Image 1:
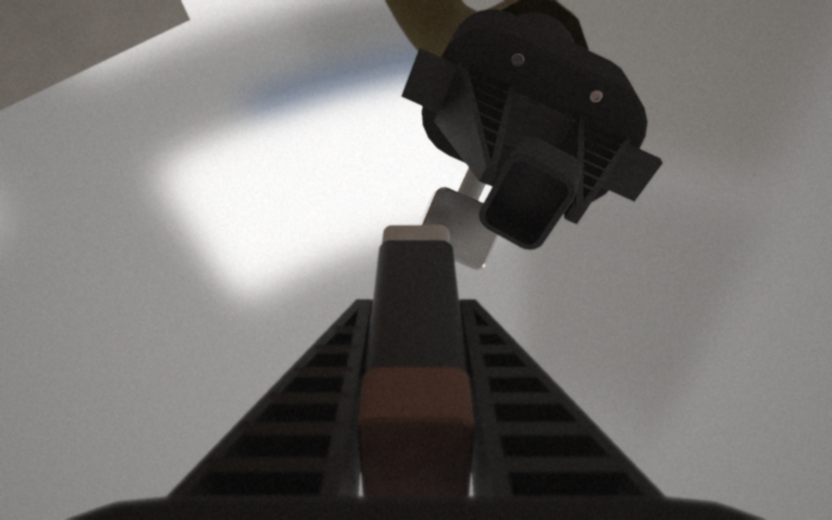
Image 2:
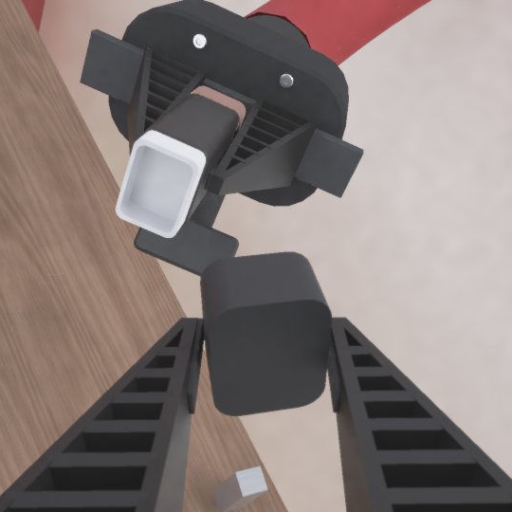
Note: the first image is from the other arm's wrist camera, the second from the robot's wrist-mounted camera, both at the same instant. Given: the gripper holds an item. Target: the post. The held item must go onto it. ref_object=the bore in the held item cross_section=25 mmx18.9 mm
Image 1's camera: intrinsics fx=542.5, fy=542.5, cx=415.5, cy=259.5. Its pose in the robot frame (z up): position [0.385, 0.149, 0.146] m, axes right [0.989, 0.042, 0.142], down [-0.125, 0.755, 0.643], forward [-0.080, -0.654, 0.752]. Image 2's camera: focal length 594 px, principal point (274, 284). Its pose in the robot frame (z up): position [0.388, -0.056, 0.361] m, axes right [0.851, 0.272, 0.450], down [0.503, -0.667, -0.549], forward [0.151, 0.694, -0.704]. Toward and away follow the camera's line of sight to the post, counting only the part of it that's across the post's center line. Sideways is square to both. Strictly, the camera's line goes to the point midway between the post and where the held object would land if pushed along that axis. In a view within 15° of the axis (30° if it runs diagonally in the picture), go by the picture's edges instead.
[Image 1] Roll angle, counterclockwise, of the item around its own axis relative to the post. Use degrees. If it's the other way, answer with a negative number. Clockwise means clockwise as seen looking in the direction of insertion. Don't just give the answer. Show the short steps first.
Across its leading end, its midline runs from (491, 186) to (557, 222)
Matched to the post, that would run from (488, 198) to (562, 210)
So it's rolled about 22° counterclockwise
Final answer: 22
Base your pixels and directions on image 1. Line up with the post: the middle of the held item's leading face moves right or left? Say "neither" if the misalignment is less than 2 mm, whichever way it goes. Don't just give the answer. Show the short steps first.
Leading end at (524, 204), post at (415, 262)
Gap along the axis ≈ 30.9 mm
Pushed straight on, it lands at (544, 258)
Its miss has a component of 127.3 px right
Scale that way ≈ 3.82 px/mm
Offset = 127.3 / 3.82 = 33.3 mm
Final answer: Left
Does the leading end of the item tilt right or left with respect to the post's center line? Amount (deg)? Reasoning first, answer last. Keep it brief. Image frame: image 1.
Leading end at (524, 204)
10 mm back along its center line: (530, 191)
If it were straight, that would be at (519, 190)
The difference has a component of 11.0 px right
At about 3.13 px/mm, that's 11.0 / 3.13 = 3.5 mm
Its tail end leans asin(3.5 / 10) = 20° that way, so its leading end points left
Final answer: Left, 20 degrees
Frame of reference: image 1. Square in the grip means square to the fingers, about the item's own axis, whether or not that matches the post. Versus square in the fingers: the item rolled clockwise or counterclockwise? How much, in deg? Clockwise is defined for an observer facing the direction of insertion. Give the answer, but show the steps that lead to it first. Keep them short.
Across its leading end, its midline runs from (491, 186) to (557, 222)
Square in the fingers, that would run from (492, 186) to (557, 222)
So it's rolled about 0°
Final answer: 0 degrees
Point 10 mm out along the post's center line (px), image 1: (415, 243)
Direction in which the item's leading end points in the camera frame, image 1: [-0.36, 0.51, -0.78]
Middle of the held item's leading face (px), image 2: (256, 310)
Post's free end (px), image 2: (155, 190)
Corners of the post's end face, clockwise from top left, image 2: (136, 135), (201, 163), (173, 241), (113, 215)
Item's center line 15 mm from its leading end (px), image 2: (270, 358)
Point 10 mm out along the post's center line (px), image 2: (142, 204)
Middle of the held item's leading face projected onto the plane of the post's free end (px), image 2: (275, 248)
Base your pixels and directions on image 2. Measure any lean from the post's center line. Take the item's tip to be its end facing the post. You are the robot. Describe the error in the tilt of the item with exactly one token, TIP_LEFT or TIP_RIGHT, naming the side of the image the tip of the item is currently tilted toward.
TIP_LEFT
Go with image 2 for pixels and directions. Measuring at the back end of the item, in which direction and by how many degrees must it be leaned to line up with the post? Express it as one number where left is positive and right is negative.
+21°
